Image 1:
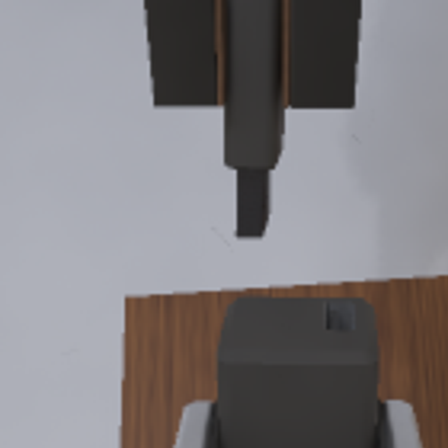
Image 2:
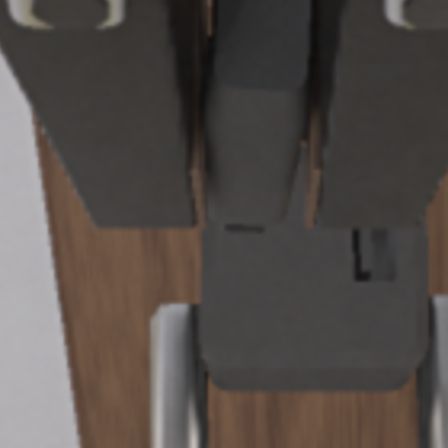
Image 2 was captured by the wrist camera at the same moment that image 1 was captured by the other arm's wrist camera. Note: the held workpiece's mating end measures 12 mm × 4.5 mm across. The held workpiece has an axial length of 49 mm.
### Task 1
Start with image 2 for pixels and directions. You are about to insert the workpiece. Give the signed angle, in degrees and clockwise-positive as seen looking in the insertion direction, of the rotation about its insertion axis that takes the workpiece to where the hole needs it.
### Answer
-3°
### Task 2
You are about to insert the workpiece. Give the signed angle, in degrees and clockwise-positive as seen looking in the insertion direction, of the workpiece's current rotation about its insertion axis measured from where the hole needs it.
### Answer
+3°
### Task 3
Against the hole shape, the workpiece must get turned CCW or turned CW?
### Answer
CCW
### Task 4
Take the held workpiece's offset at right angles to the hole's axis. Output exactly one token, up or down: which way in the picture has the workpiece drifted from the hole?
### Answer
up
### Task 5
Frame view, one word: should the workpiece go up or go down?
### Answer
down
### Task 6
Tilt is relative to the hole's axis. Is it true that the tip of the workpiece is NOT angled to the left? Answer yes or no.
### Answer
no
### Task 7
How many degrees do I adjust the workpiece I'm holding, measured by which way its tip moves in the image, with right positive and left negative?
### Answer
2°
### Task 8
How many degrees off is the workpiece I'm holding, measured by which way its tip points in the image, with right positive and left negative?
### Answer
-2°
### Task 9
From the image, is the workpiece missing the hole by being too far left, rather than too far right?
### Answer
Yes
